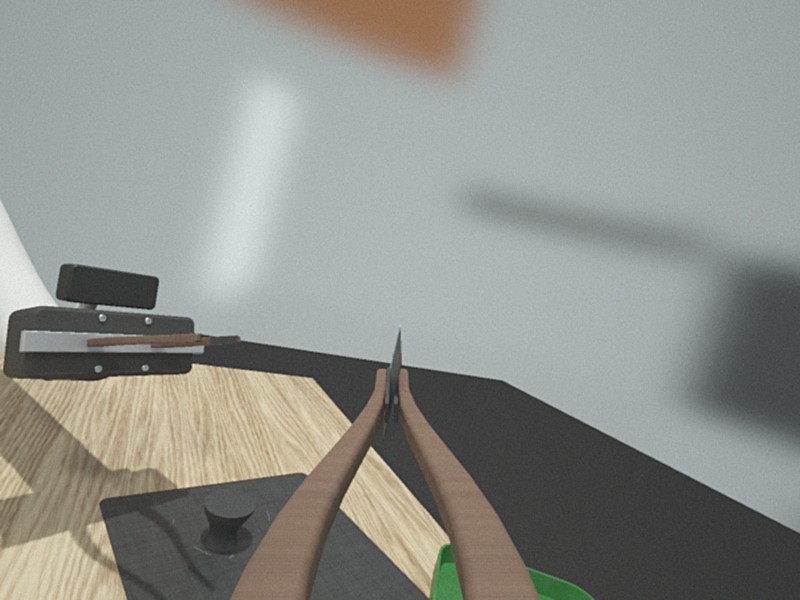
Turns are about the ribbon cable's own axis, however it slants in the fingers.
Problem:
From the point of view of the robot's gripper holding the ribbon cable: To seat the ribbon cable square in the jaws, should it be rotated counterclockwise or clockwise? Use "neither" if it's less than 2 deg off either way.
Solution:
counterclockwise
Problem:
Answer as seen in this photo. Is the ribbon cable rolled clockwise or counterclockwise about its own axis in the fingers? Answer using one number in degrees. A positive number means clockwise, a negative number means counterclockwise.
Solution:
12
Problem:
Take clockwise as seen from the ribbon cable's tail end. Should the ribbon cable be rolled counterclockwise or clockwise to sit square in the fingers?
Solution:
counterclockwise
